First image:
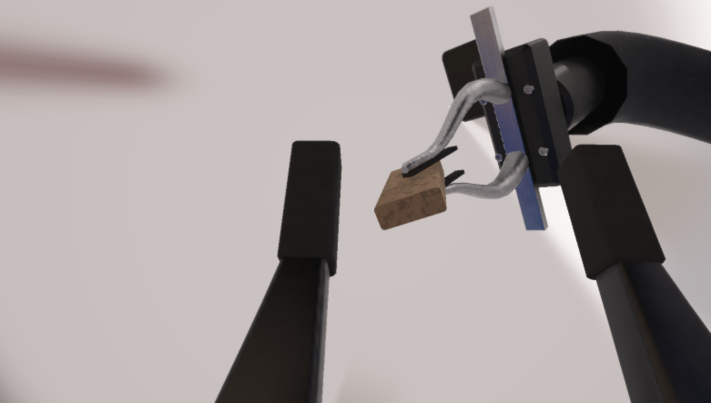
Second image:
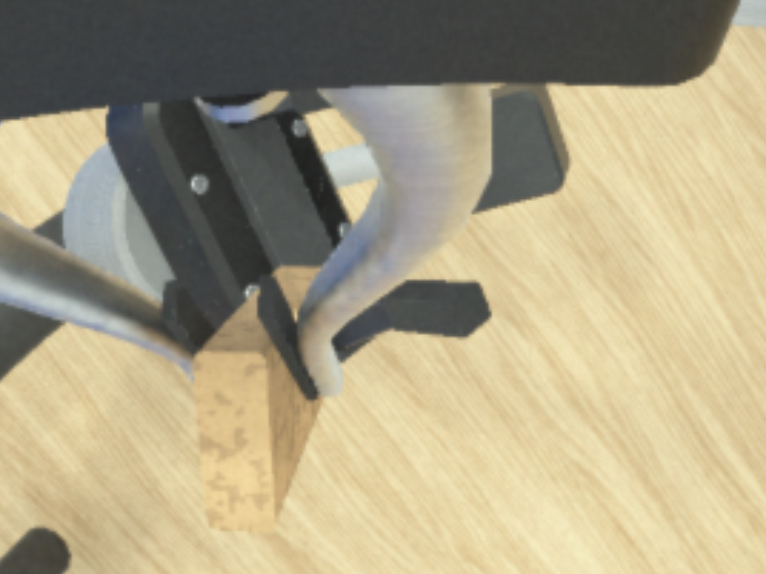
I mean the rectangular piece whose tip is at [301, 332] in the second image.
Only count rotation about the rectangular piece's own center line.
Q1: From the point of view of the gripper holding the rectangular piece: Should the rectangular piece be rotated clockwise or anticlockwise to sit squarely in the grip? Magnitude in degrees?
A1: Anticlockwise, 3°
